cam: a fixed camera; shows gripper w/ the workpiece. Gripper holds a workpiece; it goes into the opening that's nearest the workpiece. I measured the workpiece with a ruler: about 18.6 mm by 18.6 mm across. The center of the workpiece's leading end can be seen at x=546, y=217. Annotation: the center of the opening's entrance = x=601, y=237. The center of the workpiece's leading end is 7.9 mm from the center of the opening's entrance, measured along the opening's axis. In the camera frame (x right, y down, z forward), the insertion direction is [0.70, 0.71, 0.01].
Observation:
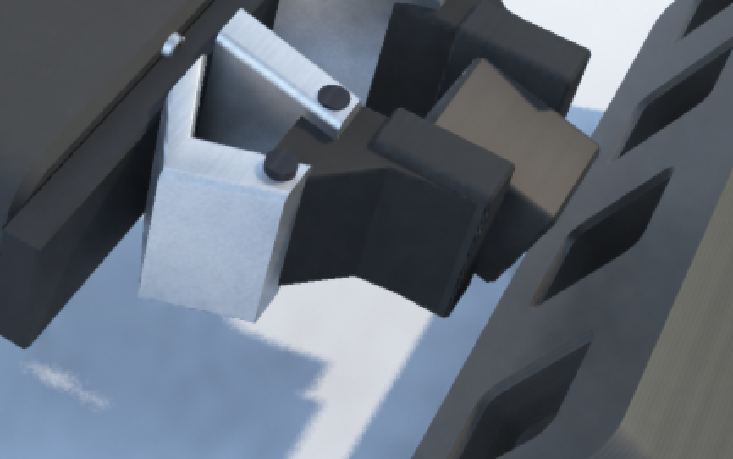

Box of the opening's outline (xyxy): [531, 167, 671, 307]
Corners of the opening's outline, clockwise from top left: x=571, y=232, x=671, y=167, x=635, y=243, x=531, y=307
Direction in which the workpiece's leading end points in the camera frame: [0.78, 0.62, -0.13]
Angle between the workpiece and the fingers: 16 deg
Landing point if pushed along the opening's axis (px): x=585, y=256
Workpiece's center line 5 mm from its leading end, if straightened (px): x=522, y=192
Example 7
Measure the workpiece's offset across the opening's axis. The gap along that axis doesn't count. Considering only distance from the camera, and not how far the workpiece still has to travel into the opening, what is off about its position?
It is too close to the camera
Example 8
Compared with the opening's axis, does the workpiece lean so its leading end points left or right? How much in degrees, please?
8 deg right
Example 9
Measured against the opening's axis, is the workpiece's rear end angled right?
No
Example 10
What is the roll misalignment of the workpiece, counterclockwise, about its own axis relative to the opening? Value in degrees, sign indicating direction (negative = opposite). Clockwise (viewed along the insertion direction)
-9
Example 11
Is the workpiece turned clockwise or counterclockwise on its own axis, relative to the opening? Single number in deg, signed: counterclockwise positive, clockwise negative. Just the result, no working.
-9
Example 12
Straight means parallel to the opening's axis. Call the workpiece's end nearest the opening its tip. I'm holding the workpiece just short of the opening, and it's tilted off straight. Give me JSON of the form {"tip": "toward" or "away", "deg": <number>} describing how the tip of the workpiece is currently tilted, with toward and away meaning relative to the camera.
{"tip": "toward", "deg": 6}
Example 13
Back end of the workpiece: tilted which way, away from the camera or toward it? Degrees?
Away from the camera, 6°
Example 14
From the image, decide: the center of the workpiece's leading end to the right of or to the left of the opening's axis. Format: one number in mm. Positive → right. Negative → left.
-3
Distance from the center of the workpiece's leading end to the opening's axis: 4 mm
